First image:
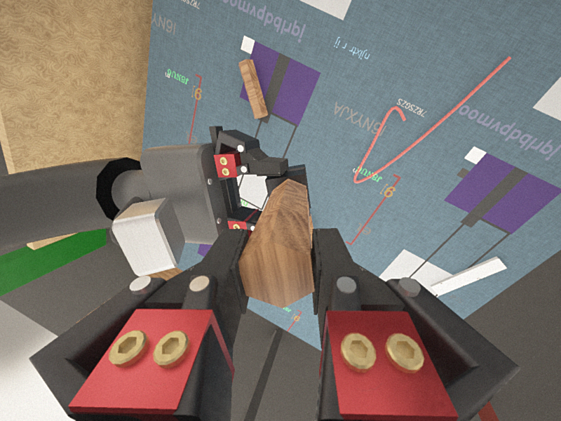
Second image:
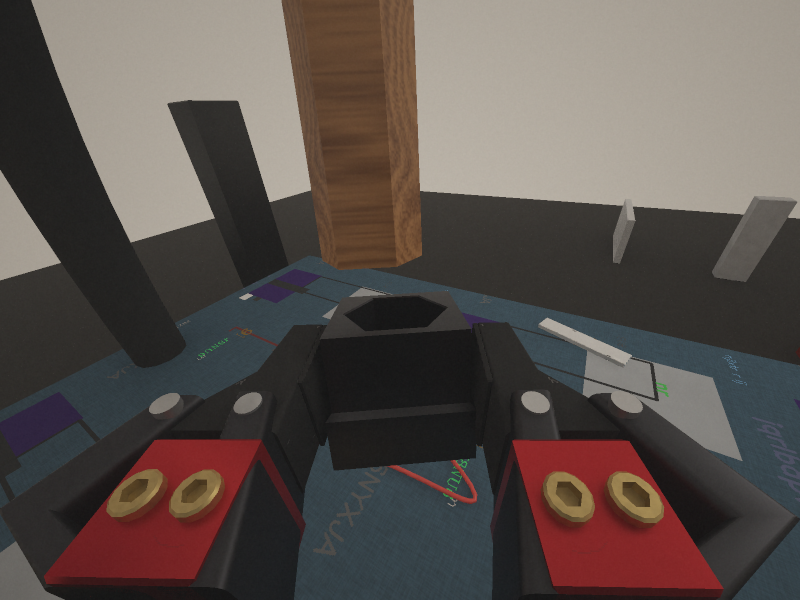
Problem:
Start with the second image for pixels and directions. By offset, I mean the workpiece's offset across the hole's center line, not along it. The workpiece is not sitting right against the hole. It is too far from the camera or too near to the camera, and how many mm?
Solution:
Too far from the camera, by 3.3 mm.

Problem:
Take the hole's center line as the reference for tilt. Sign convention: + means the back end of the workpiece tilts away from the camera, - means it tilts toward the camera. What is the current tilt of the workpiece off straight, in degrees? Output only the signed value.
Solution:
-2

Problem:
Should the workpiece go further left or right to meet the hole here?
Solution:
right
